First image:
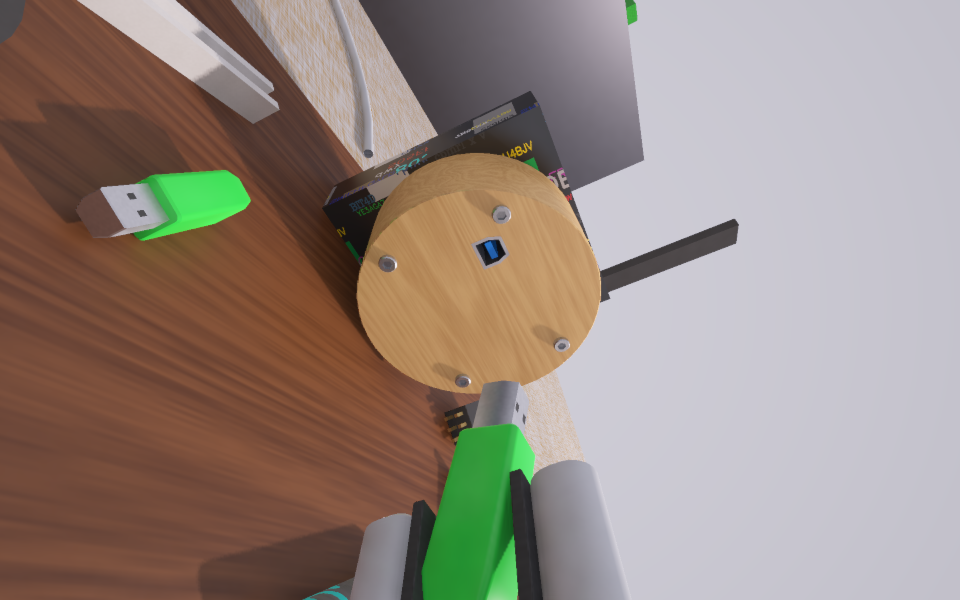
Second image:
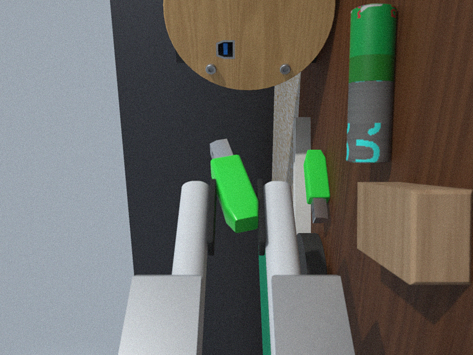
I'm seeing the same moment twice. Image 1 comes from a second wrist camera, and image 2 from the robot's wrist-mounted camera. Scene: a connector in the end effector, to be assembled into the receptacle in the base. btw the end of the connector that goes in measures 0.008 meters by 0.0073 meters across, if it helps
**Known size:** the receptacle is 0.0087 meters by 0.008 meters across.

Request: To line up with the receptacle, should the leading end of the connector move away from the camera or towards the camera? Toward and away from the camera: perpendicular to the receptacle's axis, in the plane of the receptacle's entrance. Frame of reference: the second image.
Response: Towards
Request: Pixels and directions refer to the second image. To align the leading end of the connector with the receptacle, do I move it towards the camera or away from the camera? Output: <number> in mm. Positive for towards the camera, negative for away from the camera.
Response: 6.9
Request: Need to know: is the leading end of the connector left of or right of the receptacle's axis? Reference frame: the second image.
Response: Left
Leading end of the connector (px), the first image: (507, 393)
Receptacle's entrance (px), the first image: (491, 251)
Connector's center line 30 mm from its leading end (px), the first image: (478, 537)
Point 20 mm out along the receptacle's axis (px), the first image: (495, 282)
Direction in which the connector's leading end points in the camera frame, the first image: [0.20, -0.62, 0.75]
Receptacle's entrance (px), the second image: (225, 49)
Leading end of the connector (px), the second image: (218, 147)
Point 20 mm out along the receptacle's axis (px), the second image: (224, 67)
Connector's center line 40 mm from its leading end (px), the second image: (243, 217)
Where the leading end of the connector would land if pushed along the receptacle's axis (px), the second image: (222, 61)
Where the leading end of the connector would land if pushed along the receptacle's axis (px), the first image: (487, 232)
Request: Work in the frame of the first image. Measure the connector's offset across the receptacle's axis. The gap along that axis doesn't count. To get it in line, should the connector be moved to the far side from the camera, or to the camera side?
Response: To the far side from the camera, 7.0 mm.
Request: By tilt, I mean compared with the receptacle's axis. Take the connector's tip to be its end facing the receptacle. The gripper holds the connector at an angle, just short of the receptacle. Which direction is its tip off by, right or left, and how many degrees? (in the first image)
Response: Right, 14 degrees
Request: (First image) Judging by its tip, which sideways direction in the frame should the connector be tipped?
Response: Left
